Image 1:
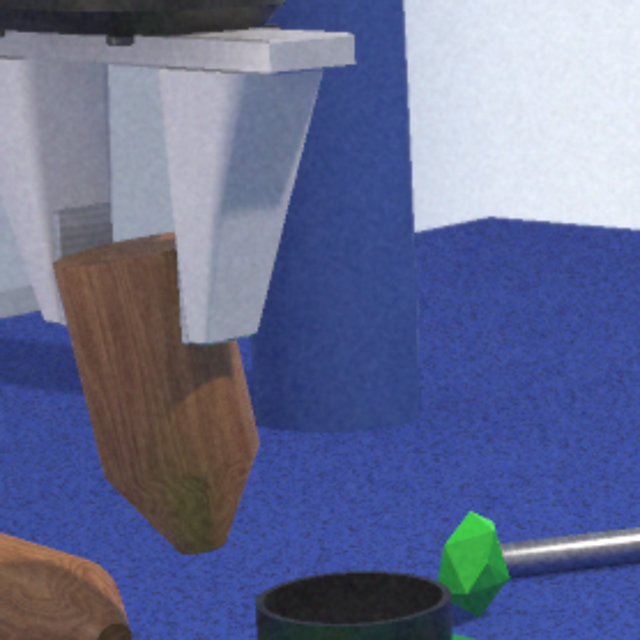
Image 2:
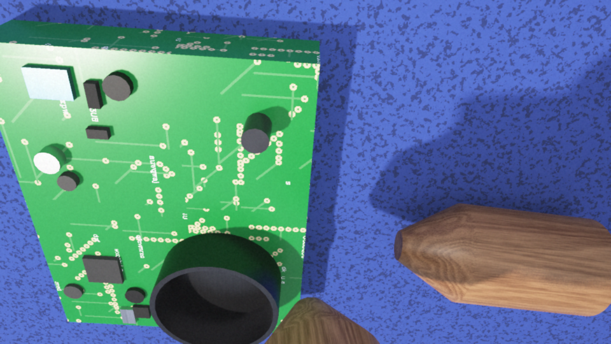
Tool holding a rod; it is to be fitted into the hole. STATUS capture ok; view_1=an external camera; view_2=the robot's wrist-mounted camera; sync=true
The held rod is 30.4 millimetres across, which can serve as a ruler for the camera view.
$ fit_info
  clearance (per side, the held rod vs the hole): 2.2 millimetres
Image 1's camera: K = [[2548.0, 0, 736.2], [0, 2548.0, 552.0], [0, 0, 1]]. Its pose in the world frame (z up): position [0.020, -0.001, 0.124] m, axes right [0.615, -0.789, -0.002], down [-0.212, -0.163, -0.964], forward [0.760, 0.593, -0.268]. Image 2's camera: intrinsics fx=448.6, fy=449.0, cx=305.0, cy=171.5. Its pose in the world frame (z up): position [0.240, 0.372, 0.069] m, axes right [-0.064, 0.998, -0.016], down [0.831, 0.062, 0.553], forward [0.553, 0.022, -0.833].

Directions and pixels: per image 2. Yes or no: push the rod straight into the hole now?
No. Swing the rod's rear end 6.3° left and 6.9° farther from the camera, pivoting on its tip. Move the rod 26 mm left and 16 mm farther from the camera. Then guide it straight in.
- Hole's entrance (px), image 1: (353, 597)
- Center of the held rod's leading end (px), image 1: (203, 547)
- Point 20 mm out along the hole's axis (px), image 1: (349, 498)
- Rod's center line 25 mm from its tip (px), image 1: (174, 425)
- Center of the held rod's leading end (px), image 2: (309, 310)
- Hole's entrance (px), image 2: (214, 312)
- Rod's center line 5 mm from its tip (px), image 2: (311, 324)
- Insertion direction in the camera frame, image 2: [0.02, -0.55, 0.83]
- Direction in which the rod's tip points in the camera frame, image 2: [-0.11, -0.46, 0.88]
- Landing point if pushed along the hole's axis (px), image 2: (309, 285)
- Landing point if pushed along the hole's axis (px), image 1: (205, 589)
